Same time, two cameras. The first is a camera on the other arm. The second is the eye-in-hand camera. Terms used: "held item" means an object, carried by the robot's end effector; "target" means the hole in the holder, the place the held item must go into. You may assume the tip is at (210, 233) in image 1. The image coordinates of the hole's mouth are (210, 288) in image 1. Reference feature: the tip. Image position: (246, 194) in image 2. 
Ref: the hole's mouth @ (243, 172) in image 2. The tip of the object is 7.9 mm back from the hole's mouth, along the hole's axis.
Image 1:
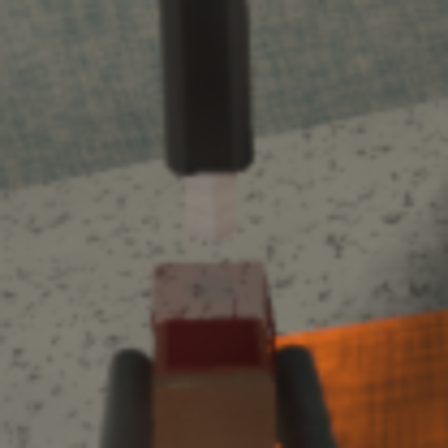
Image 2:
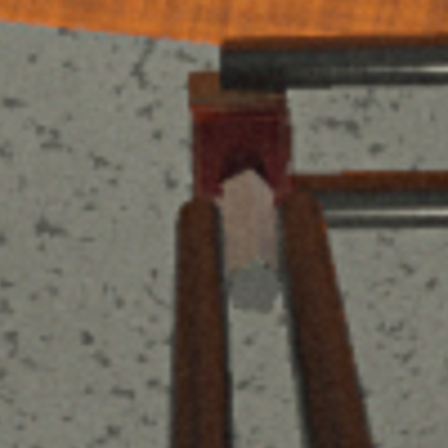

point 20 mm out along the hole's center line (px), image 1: (207, 147)
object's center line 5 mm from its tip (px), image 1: (209, 198)
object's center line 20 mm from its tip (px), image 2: (252, 267)
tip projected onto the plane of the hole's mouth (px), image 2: (243, 171)
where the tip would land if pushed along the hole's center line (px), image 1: (212, 288)

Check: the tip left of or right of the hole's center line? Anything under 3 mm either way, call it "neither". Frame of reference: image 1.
neither

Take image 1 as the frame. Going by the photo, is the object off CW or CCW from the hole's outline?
It's off 25° CCW.

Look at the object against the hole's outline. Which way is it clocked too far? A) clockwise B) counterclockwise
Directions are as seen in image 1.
B

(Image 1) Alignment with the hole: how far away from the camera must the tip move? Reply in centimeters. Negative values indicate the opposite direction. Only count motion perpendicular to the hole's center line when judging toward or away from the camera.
0.00
